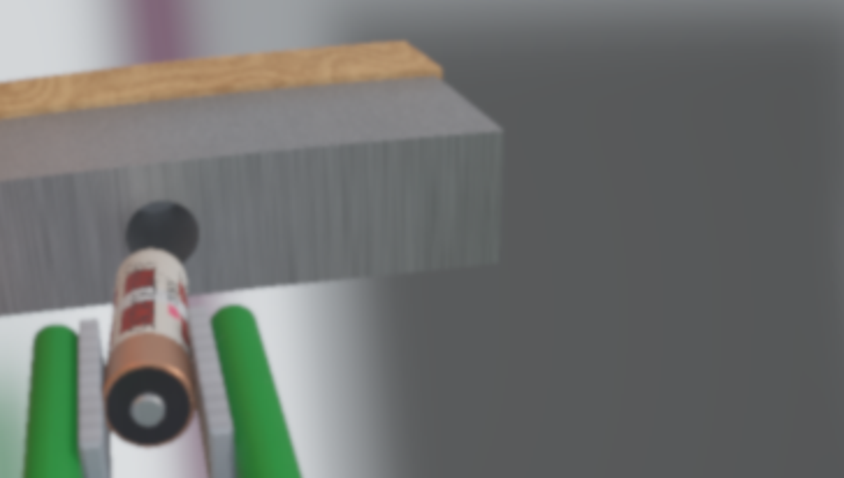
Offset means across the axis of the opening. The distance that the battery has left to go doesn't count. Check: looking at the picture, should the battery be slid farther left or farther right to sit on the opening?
Farther right

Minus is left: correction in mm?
2.8 mm

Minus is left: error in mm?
-2.8 mm

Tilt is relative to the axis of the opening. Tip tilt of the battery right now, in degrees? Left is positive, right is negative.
-3°

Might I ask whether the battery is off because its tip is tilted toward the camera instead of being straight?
No

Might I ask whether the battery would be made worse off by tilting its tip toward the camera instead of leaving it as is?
No

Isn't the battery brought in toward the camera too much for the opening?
No

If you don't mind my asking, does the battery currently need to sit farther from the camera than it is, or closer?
closer
